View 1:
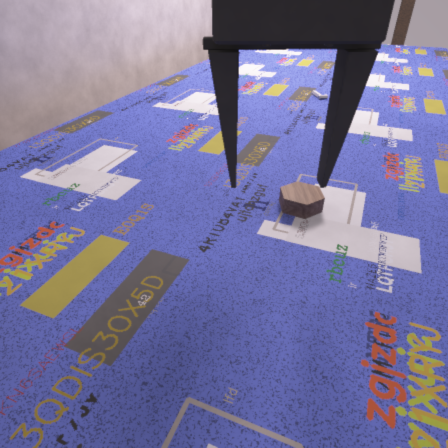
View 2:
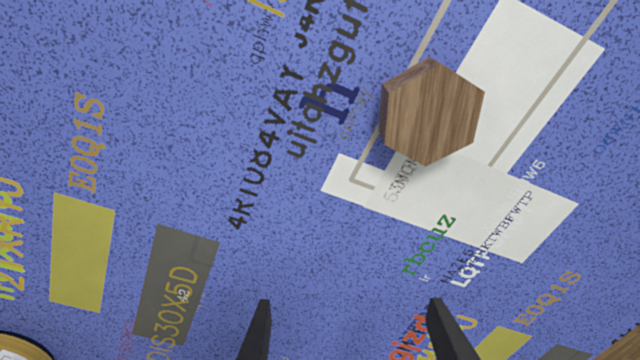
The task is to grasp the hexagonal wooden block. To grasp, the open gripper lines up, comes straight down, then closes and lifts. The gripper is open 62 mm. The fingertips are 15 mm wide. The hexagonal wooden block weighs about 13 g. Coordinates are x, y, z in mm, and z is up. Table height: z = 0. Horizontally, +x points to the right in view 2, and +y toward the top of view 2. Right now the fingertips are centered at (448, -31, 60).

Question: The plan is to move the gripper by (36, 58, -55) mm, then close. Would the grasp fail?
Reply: No.

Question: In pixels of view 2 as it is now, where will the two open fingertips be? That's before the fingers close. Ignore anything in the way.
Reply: (355, 121) and (491, 121)

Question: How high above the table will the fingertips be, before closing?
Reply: 6 mm
